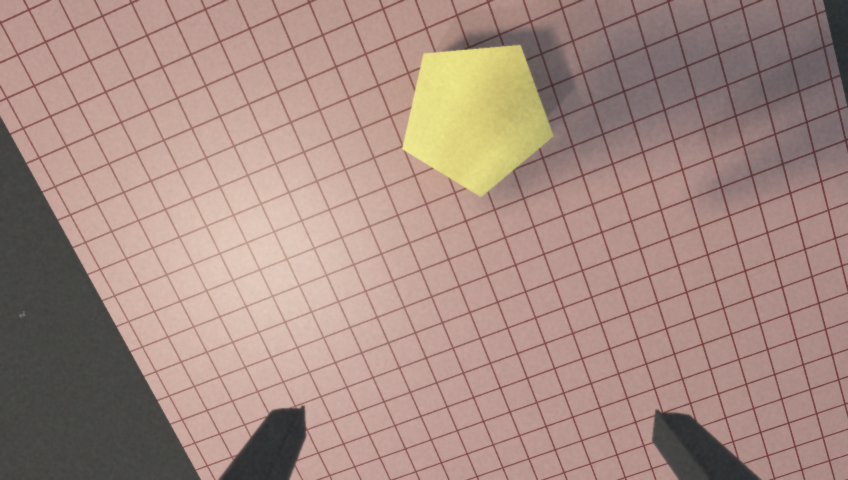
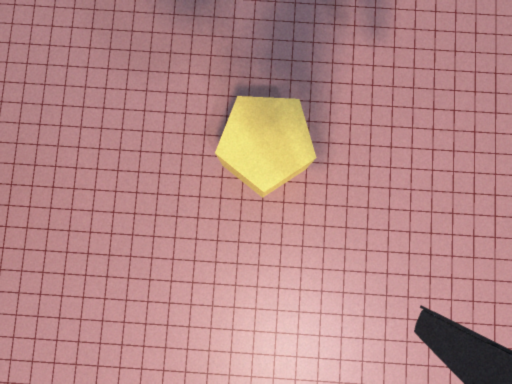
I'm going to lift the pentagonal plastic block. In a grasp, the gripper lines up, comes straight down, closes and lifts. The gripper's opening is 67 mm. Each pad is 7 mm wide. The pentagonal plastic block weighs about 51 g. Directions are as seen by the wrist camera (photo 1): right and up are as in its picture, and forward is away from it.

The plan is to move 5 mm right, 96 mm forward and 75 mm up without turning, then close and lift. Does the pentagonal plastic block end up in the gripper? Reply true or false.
true

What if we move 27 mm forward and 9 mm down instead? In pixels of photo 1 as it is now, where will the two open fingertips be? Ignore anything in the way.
(330, 419) and (605, 422)

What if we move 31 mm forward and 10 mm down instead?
(332, 418) and (600, 421)

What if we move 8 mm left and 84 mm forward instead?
(335, 340) and (528, 342)

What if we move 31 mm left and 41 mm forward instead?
(222, 370) and (472, 373)
